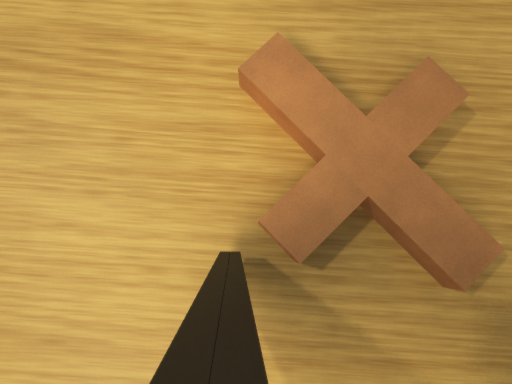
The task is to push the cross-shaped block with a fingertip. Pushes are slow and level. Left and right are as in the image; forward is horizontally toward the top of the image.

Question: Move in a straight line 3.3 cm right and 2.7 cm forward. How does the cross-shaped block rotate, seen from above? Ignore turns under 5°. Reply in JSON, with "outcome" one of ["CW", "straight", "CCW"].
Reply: {"outcome": "straight"}

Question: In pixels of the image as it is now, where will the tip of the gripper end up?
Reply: [302, 206]
